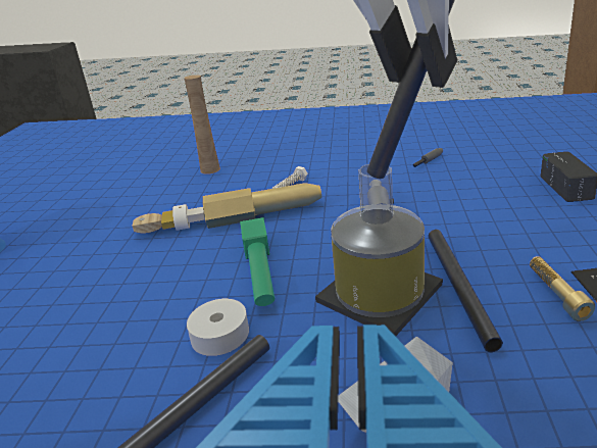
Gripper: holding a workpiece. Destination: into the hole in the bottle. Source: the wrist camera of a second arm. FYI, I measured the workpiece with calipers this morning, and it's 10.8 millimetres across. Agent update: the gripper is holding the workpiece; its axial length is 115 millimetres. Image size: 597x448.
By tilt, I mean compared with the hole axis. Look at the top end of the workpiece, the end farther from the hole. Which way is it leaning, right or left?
Right
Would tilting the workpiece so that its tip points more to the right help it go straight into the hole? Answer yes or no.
yes
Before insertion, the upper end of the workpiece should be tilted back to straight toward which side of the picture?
Left
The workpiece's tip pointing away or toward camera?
away
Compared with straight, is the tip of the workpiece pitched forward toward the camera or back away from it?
The tip is pitched back away from the camera.
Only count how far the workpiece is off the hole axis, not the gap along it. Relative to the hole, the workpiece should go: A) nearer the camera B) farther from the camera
B
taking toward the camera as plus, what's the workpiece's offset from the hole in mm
+13.3 mm
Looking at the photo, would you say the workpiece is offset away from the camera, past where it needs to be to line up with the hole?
No
